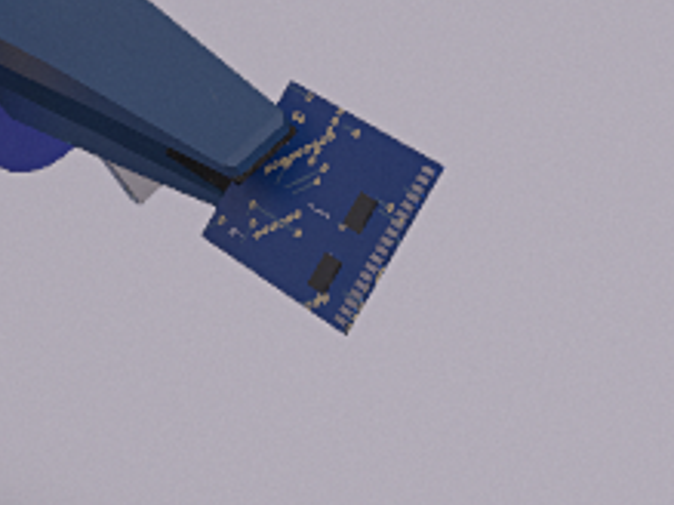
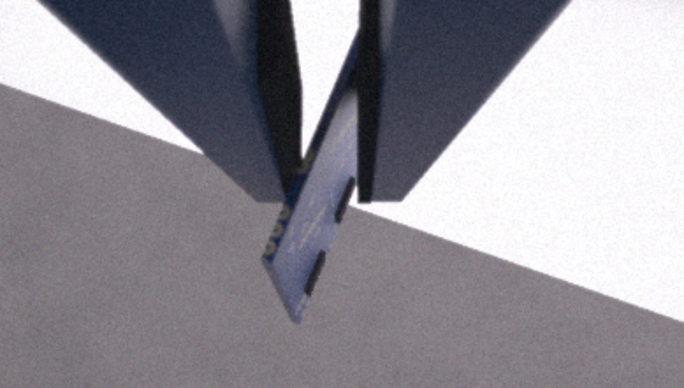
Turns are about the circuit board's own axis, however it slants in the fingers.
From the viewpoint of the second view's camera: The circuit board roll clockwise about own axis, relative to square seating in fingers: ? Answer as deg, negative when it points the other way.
22
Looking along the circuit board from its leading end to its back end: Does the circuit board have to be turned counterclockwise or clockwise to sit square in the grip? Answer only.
clockwise
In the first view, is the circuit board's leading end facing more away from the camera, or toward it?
toward
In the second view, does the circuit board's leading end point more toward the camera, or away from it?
away
